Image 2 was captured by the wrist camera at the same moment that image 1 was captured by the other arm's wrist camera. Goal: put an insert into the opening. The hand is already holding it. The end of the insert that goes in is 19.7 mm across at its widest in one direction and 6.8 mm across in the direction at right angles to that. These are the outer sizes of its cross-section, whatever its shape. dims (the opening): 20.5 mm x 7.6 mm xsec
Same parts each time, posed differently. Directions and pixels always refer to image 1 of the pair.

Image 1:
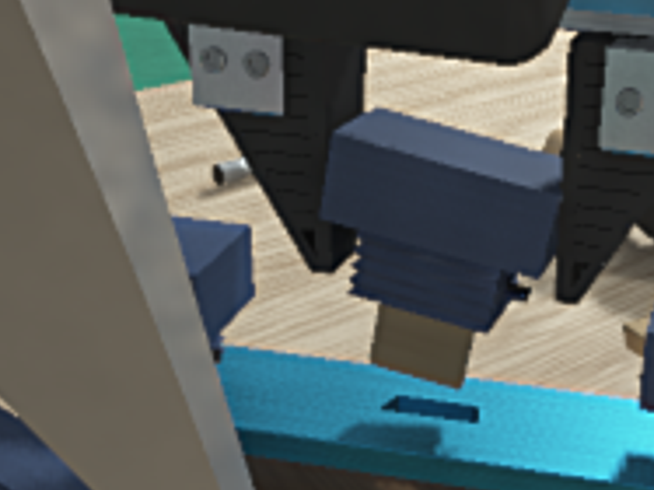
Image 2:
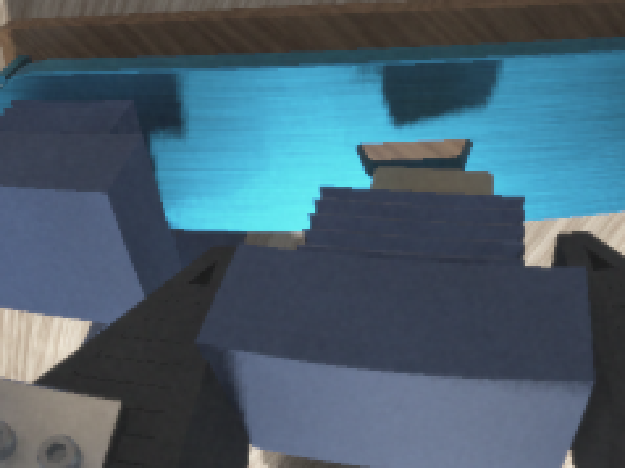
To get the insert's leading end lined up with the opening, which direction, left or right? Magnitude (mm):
3.0 mm right
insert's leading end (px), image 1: (418, 372)
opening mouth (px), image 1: (433, 408)

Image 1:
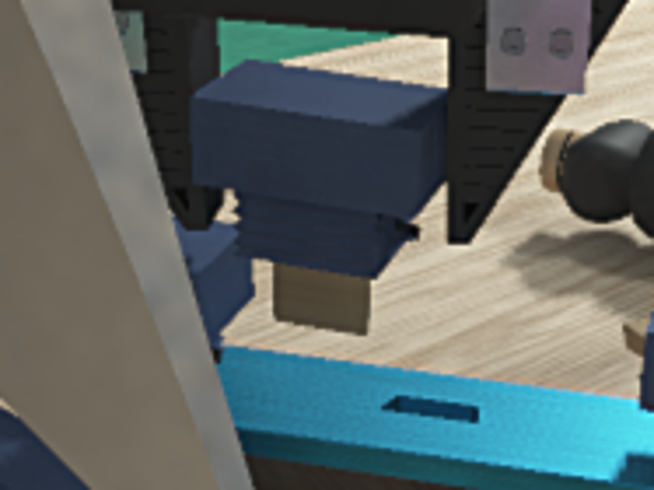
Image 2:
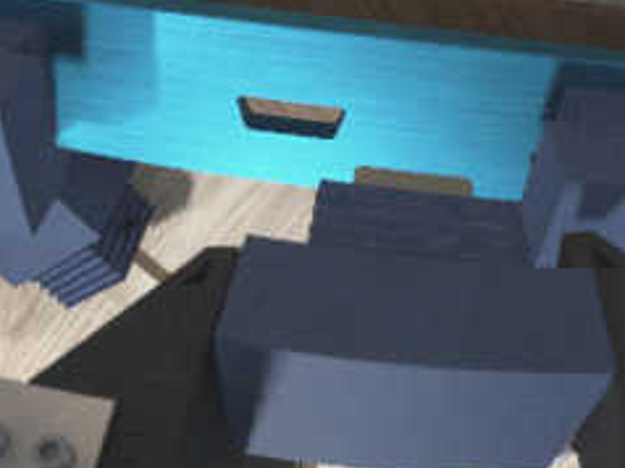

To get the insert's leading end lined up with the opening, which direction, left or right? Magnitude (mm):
21.4 mm right
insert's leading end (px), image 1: (325, 322)
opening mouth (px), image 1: (433, 408)
